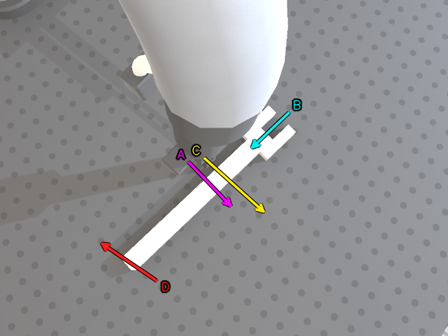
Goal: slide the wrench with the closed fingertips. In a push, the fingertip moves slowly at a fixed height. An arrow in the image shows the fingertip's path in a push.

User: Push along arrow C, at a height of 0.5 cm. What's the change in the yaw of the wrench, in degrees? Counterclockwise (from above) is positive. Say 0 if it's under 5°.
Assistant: -29
